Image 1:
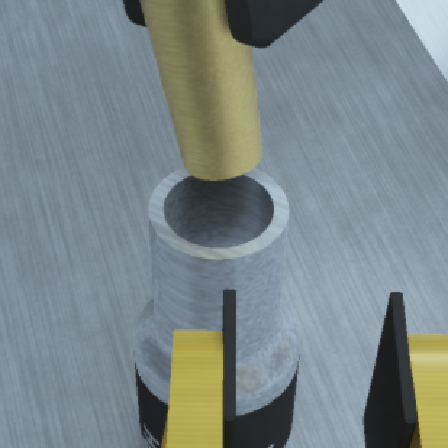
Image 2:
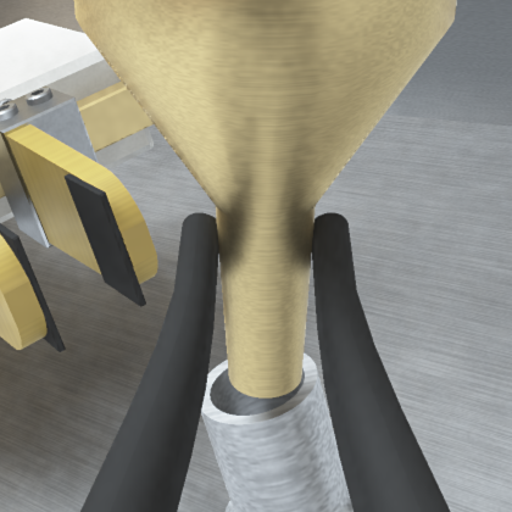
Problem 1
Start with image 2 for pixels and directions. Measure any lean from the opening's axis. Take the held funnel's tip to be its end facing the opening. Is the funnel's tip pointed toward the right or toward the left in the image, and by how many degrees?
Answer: Toward the left, 13°

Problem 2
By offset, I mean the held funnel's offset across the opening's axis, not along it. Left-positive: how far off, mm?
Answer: -1.6 mm

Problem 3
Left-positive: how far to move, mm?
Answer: 1.6 mm

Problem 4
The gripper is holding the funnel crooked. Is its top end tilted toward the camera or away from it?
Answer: toward

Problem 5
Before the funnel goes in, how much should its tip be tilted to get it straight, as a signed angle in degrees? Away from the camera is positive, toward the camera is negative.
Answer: -5°

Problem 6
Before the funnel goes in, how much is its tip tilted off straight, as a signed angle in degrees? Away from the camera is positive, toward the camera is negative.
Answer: +5°

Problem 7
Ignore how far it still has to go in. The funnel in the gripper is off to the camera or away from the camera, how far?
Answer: To the camera, 4.7 mm.
